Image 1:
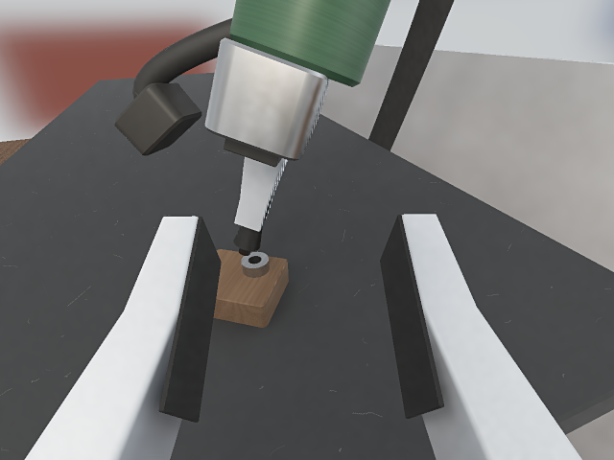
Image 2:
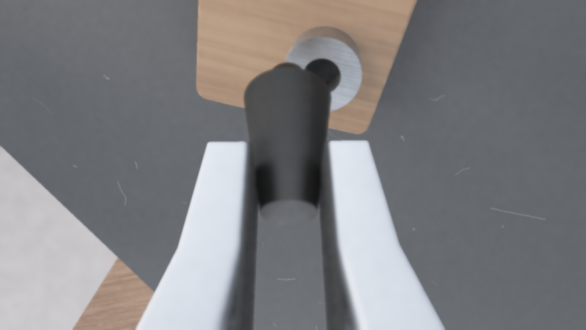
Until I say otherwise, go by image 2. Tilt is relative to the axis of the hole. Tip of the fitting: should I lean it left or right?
Right.
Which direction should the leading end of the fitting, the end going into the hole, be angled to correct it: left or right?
right
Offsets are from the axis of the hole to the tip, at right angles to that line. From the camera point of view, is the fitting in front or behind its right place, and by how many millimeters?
In front, 3 mm
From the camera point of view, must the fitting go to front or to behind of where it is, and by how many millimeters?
To behind, 3 mm
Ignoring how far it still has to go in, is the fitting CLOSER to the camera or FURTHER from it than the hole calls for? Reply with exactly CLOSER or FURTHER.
CLOSER
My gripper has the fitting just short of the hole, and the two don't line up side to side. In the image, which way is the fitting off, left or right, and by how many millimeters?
Left, 8 mm
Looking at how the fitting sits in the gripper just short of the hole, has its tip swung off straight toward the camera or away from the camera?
Its tip has swung 18° toward the camera.
